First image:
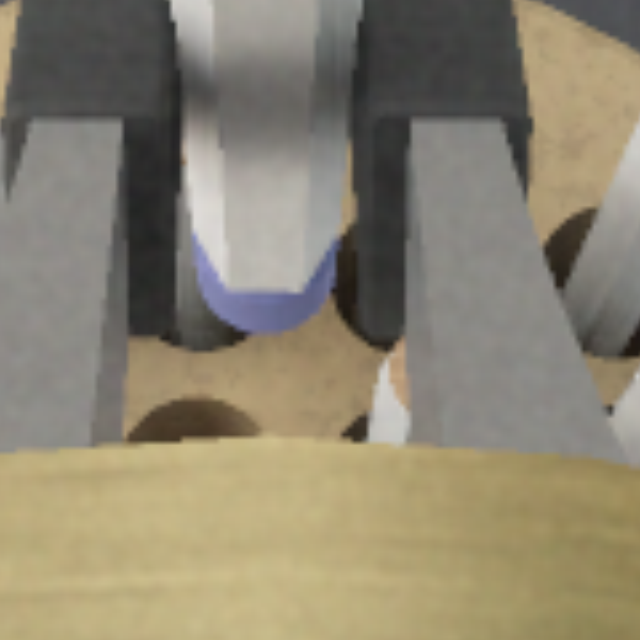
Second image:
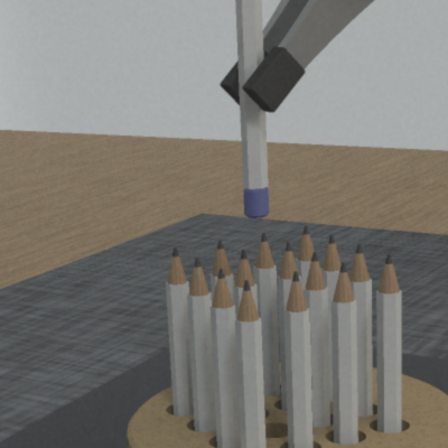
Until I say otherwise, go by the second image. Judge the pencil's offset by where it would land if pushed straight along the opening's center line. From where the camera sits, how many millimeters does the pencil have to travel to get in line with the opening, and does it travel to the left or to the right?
3.8 mm, to the right

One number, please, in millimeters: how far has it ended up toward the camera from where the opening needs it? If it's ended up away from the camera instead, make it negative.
-5.5 mm

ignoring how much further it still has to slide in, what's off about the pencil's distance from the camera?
it's too far

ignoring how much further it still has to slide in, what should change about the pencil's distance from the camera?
make it closer
